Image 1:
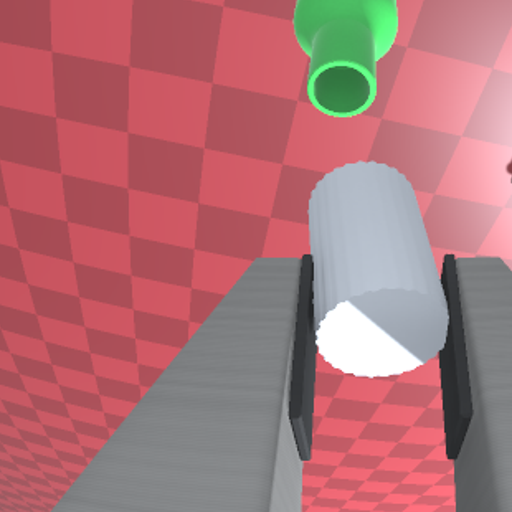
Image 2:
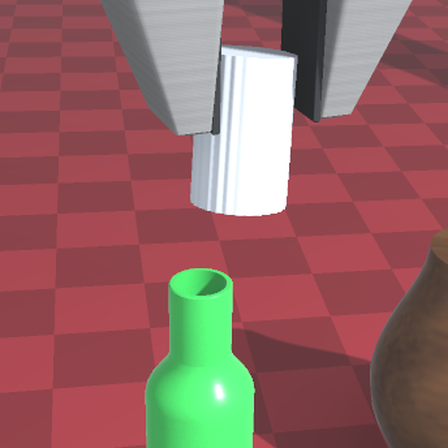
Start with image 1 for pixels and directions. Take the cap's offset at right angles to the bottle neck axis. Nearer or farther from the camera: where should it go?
nearer
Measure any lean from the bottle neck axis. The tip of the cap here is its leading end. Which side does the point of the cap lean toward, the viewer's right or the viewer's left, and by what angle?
The viewer's left, 5.9°
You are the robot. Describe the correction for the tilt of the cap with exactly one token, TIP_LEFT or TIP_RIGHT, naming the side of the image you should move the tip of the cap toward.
TIP_RIGHT
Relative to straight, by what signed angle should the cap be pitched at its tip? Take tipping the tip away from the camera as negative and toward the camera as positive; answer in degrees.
+8.4°
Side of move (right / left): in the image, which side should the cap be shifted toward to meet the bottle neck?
Left
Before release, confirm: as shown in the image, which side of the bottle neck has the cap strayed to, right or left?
Right
